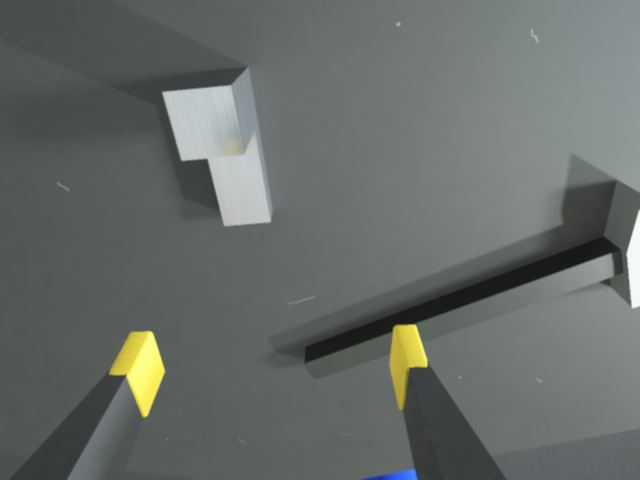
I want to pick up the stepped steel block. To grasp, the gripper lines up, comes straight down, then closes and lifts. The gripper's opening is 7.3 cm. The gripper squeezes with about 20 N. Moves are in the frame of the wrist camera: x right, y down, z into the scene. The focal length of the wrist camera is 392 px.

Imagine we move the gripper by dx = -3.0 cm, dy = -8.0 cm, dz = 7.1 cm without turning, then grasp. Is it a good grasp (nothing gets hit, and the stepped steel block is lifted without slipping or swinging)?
Yes.

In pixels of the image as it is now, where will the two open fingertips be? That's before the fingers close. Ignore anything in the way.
[157, 149] and [304, 147]

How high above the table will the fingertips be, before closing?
2.5 cm

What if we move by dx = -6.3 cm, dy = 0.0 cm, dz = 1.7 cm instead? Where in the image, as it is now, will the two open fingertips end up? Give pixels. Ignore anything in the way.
[2, 338] and [208, 333]

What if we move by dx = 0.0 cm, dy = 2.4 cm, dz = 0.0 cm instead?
[159, 428] and [391, 422]
